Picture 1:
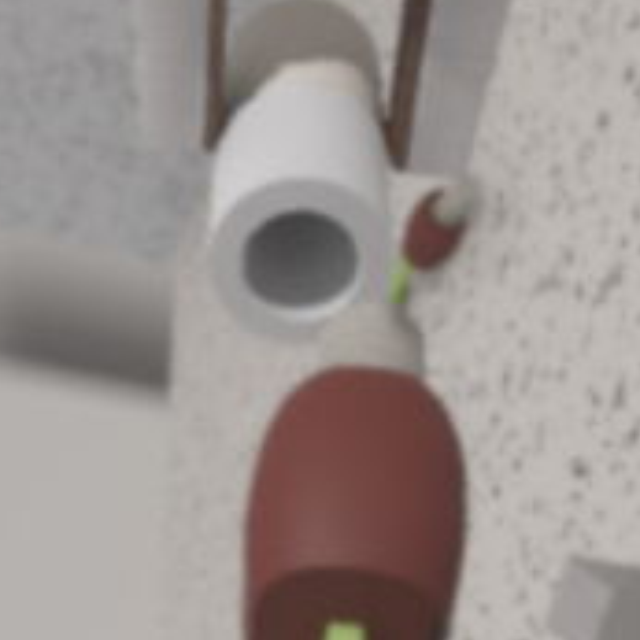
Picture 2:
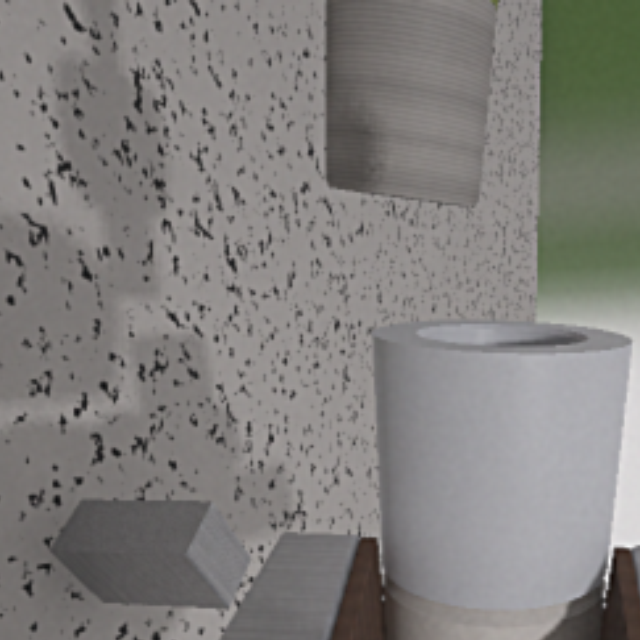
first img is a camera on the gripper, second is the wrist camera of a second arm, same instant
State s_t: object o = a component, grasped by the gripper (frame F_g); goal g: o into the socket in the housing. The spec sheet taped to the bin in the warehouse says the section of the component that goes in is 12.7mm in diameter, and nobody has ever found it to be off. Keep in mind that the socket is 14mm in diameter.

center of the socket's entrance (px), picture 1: [301, 266]
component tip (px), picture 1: [372, 345]
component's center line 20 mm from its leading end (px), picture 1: [361, 456]
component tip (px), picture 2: [402, 197]
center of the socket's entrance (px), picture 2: [502, 334]
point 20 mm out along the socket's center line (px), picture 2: [512, 43]
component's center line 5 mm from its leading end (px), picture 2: [406, 126]
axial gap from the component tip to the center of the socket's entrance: 10 mm
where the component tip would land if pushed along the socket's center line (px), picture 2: [406, 326]
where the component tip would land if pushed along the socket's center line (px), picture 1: [369, 295]
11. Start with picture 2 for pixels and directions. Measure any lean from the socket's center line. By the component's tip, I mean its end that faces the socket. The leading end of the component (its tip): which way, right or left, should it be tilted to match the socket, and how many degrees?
Right, 5°
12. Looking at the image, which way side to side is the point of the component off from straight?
Left
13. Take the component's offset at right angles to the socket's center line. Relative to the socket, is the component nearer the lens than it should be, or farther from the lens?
Farther
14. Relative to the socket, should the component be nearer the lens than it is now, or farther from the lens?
Nearer
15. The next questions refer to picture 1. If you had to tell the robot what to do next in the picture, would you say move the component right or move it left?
I'd say move it left.
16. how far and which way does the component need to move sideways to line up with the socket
8 mm left
